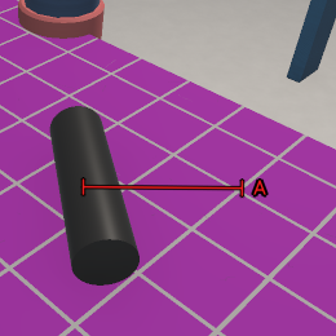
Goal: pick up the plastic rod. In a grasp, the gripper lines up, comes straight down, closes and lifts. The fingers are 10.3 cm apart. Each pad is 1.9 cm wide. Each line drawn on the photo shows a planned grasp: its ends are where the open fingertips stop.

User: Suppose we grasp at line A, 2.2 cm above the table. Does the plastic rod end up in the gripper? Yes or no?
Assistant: No
